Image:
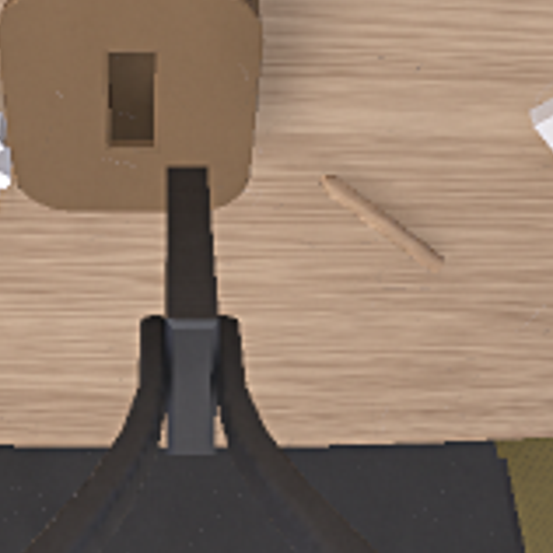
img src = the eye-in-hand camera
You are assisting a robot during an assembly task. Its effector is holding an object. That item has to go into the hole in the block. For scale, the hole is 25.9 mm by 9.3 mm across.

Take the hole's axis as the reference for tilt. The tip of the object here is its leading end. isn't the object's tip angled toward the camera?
no
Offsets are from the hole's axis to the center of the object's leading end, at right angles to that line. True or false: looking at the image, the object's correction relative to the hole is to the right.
False
